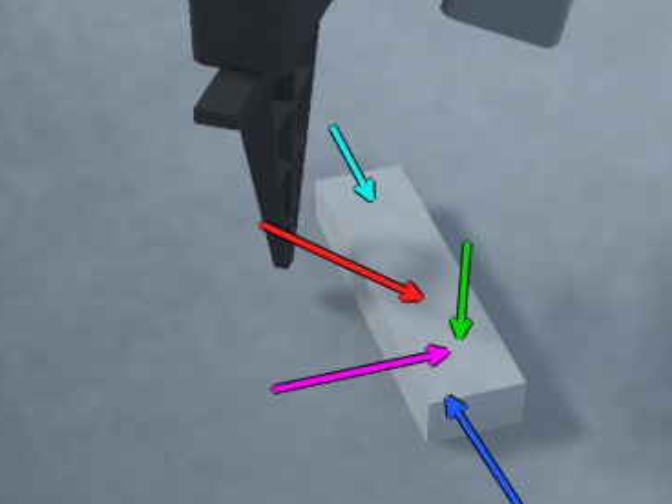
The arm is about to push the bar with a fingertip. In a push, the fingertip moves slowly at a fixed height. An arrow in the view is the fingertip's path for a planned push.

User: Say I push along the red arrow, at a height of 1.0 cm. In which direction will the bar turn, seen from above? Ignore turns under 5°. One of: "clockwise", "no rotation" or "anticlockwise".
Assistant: clockwise
